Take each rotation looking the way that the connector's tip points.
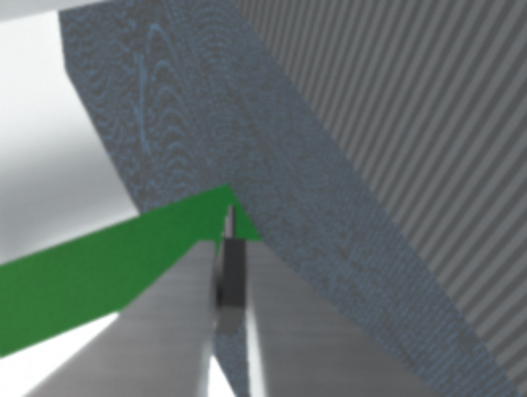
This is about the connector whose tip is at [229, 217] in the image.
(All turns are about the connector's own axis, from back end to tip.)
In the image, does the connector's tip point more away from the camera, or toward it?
away
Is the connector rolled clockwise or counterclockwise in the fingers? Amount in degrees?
10° clockwise
